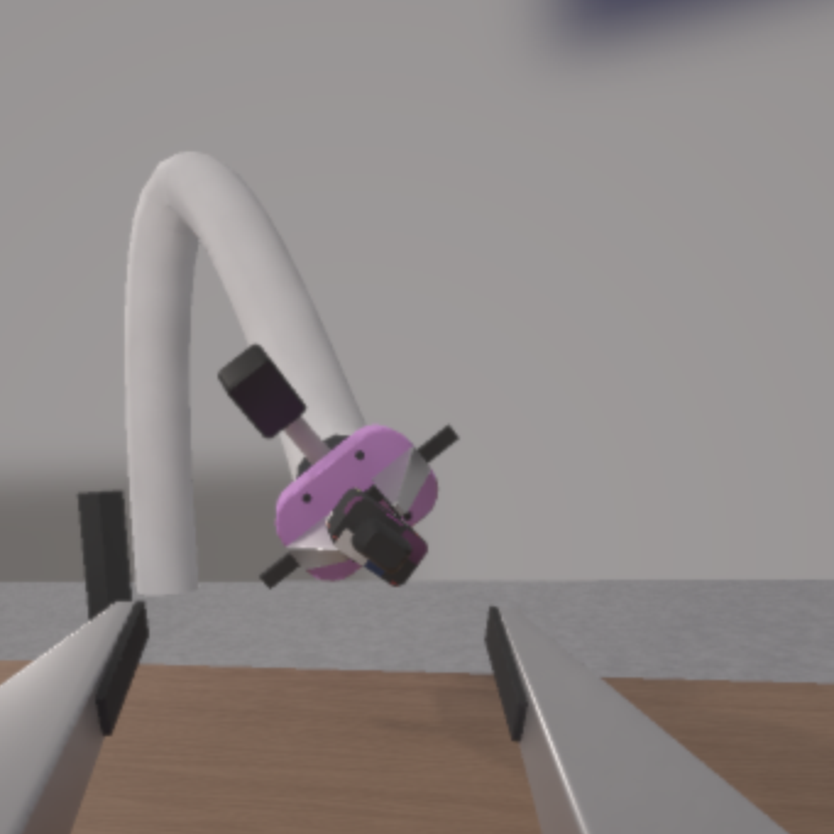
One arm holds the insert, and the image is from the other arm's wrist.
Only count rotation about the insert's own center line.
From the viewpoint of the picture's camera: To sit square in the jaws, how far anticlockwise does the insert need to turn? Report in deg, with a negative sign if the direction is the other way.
-15
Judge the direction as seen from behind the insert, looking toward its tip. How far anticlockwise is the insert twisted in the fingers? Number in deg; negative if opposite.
-15
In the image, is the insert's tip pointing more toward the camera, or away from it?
toward
